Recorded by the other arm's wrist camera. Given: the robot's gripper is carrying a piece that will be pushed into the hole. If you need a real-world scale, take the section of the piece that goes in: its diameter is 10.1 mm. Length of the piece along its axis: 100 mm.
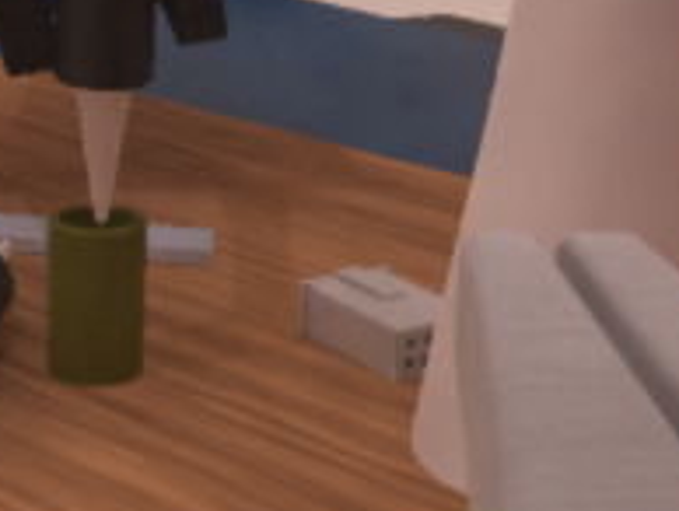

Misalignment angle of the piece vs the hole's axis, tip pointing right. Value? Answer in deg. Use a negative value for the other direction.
0
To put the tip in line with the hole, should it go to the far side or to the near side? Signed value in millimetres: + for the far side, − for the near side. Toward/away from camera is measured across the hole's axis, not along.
5
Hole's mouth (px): [97, 217]
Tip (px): [101, 219]
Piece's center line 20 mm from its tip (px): [103, 107]
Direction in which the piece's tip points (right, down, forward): [-0.05, 0.93, 0.36]
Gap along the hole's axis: 1 mm
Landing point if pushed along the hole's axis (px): [100, 225]
